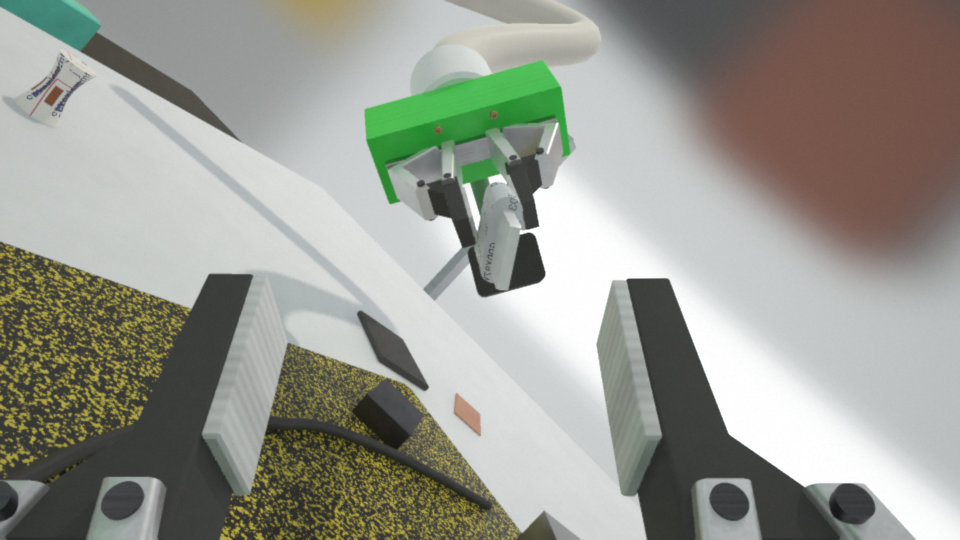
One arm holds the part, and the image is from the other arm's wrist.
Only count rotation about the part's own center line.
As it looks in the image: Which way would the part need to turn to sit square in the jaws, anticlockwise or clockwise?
Anticlockwise

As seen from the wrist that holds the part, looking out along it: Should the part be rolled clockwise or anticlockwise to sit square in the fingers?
Clockwise

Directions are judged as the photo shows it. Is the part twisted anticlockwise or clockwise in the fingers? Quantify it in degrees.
Clockwise, 25°
